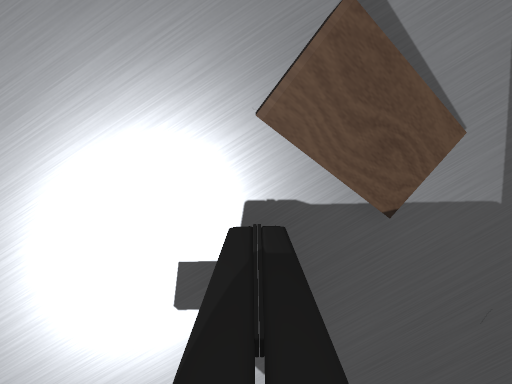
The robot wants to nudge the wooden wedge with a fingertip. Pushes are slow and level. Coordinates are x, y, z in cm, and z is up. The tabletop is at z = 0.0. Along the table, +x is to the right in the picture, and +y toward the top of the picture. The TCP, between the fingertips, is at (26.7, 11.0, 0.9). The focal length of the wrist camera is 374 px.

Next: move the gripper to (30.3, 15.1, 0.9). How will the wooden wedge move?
It slides, and turns counterclockwise by about 45° (seen from above).

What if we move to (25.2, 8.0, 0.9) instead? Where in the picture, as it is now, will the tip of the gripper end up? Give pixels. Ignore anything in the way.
(210, 323)

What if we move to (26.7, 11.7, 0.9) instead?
(257, 217)

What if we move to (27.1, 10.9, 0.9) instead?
(268, 239)
